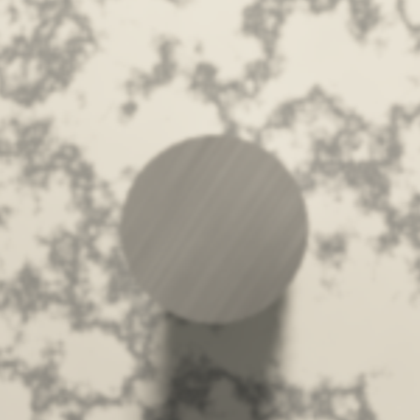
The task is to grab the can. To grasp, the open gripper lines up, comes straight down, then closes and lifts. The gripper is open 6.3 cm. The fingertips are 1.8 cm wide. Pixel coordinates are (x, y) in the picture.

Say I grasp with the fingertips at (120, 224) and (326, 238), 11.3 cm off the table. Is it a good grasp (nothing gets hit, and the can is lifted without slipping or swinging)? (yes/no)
yes
